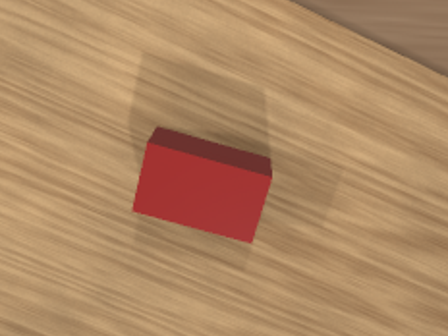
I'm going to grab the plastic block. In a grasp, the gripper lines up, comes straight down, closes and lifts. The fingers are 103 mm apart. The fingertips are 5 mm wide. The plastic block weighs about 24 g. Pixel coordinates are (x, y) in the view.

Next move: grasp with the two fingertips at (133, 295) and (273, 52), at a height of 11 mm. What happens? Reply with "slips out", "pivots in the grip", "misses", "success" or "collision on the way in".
success
